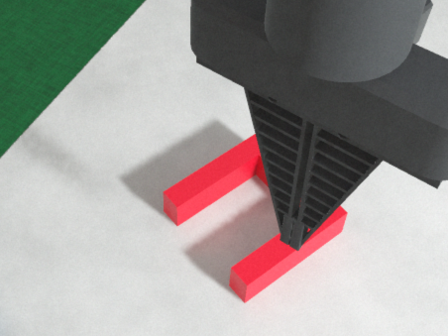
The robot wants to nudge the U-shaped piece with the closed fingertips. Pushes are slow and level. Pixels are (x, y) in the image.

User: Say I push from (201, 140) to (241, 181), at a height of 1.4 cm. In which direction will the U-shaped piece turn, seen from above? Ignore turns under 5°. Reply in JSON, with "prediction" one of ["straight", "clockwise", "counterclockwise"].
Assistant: {"prediction": "straight"}
